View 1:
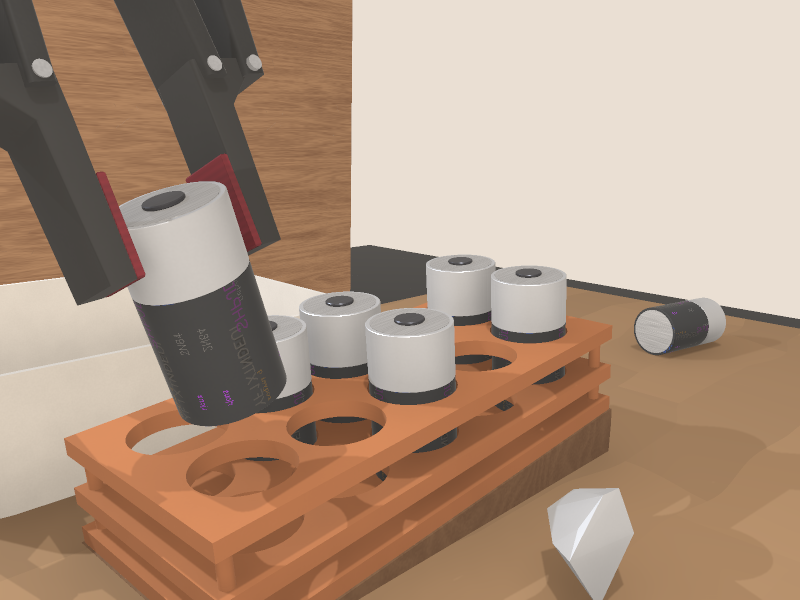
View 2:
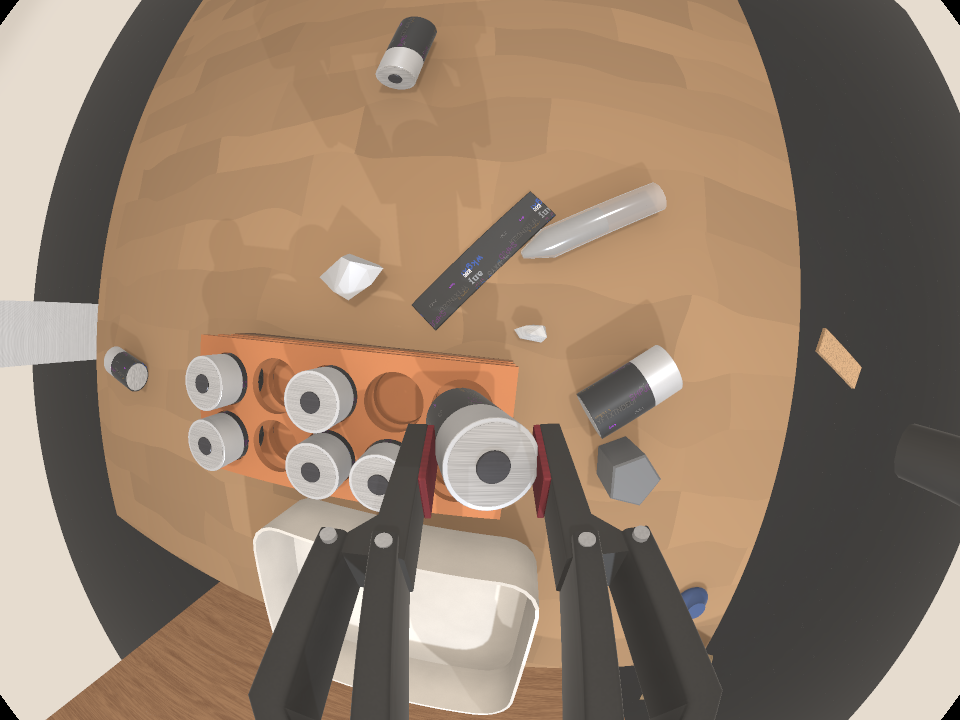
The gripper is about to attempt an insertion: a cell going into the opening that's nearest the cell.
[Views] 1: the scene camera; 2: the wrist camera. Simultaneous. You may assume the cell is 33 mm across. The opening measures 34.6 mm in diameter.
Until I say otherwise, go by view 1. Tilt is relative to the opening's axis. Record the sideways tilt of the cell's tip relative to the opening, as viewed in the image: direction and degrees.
Right, 11°
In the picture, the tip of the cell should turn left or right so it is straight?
left
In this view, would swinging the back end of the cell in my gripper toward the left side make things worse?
Yes
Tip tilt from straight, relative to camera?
7° away from the camera.
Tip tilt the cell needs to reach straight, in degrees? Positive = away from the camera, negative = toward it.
-7°
